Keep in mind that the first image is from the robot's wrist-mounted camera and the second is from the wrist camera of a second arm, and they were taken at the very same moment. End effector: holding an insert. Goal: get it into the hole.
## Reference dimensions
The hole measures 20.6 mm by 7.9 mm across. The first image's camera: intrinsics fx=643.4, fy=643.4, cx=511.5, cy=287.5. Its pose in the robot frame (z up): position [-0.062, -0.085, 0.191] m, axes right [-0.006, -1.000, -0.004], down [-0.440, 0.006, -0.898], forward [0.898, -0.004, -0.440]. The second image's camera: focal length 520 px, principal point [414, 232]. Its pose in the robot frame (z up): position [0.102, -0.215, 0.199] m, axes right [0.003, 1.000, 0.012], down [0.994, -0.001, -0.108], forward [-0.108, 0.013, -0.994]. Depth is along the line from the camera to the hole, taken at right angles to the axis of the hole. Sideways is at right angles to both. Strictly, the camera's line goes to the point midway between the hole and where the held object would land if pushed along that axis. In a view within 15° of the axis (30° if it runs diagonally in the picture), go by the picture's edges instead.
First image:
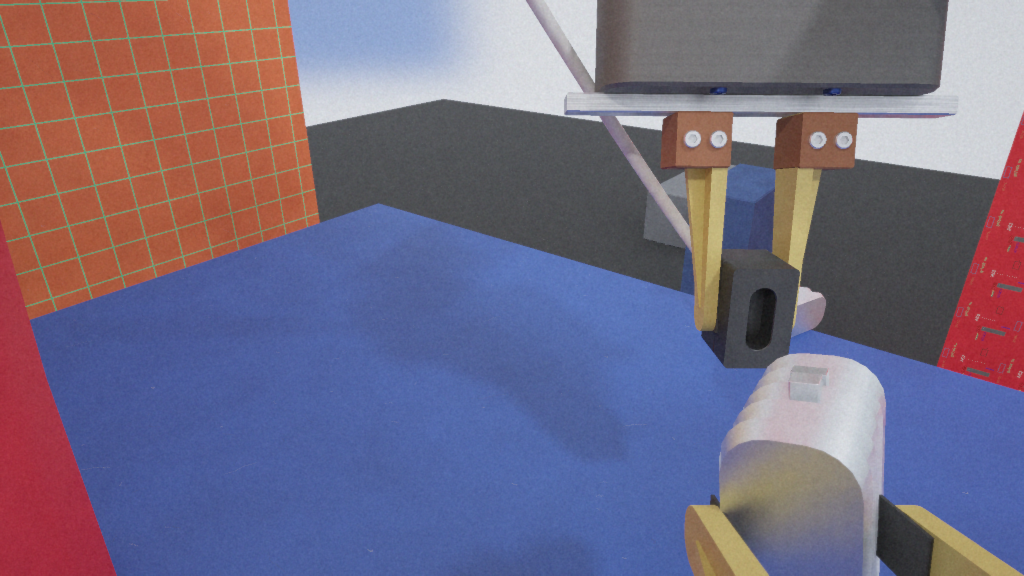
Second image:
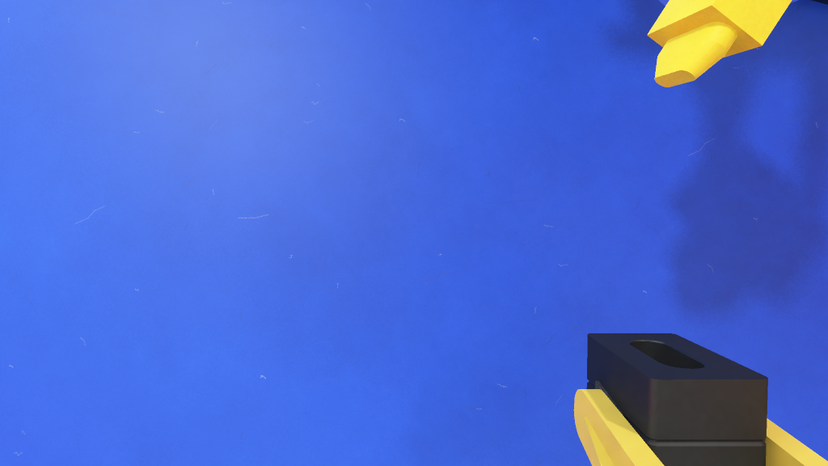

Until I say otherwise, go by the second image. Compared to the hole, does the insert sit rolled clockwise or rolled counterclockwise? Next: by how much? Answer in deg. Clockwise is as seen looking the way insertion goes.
Counterclockwise, 8°
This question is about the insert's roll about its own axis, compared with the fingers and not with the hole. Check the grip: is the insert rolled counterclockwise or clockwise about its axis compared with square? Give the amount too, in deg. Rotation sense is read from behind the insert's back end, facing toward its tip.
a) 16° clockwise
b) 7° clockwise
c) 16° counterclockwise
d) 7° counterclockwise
d
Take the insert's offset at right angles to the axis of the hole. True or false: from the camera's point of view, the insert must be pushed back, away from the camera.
False
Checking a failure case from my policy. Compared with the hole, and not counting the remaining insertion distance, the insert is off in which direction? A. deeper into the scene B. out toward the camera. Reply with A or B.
A
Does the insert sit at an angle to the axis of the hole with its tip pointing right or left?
Left
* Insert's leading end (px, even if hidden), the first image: [835, 418]
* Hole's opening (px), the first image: [761, 320]
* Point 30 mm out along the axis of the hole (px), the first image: [802, 358]
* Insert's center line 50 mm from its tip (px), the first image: [798, 538]
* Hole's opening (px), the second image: [664, 352]
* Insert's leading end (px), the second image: [674, 79]
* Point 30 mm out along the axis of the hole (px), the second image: [667, 202]
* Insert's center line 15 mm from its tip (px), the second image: [715, 15]
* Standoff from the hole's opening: 55.2 mm
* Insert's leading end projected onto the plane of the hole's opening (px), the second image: [668, 347]
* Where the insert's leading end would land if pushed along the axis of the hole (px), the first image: [750, 332]
